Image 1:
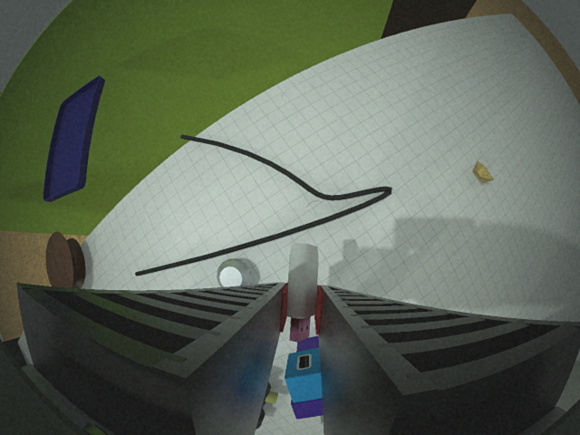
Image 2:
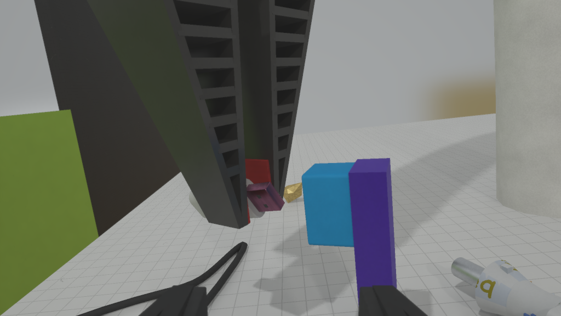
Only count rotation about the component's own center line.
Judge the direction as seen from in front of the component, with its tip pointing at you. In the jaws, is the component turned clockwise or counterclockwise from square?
Counterclockwise
